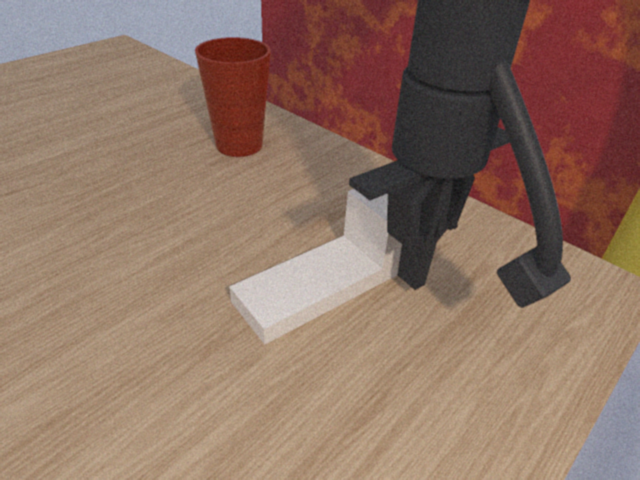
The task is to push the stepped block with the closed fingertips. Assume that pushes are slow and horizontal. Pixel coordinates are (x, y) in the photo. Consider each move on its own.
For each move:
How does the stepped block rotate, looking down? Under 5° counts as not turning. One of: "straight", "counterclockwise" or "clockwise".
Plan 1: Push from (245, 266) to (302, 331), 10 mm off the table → counterclockwise
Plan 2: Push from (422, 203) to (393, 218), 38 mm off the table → straight
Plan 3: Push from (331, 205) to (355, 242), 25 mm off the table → straight
